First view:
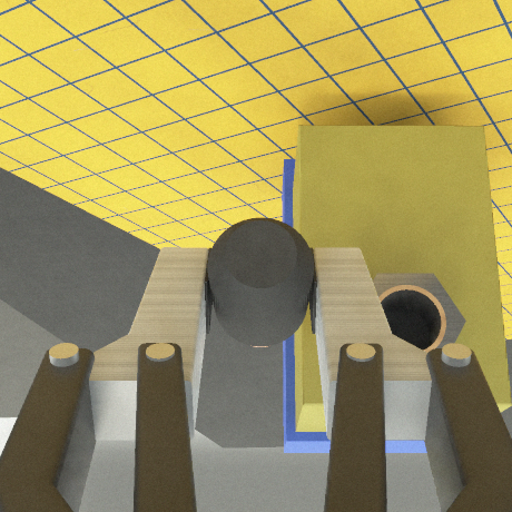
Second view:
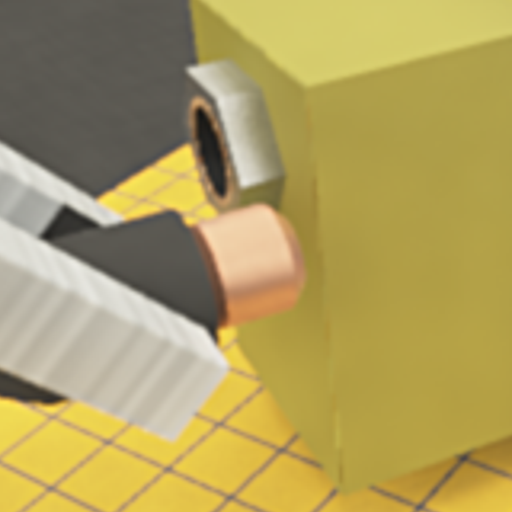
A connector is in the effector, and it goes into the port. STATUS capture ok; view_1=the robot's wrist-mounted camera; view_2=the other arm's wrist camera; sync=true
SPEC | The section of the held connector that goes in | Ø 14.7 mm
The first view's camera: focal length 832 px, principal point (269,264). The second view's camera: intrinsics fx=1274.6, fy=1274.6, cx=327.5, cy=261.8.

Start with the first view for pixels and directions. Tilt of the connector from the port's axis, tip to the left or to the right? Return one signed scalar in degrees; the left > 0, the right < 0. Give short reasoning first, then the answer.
Tip at (260,318)
30 mm back along its center line: (260,276)
If it were straight, that would be at (260,276)
The difference has a component of 0.0 px to the right
At about 5.08 px/mm, that's 0.0 / 5.08 = 0.0 mm
Its rear end leans asin(0.0 / 30) = 0° that way
So: 0
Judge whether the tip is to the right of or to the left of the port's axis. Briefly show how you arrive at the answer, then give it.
Tip at (260,318), port at (408,320)
Gap along the axis ≈ 1.1 mm
Pushed straight in, it lands at (260,319)
Its miss has a component of 141.2 px to the left
Scale that way ≈ 4.34 px/mm
Offset = 141.2 / 4.34 = 32.5 mm
So: left
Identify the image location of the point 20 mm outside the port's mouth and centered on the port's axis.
(424,294)
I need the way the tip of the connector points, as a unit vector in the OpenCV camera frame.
[-0.01, 0.33, 0.94]
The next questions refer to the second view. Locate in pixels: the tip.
(289,252)
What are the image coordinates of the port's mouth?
(210,152)
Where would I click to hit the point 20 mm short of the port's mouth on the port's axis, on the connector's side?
(86,185)
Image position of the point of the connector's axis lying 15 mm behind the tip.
(184,283)
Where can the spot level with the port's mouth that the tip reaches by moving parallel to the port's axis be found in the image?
(297,250)
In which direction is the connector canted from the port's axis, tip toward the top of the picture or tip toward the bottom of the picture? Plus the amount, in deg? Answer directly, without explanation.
0°
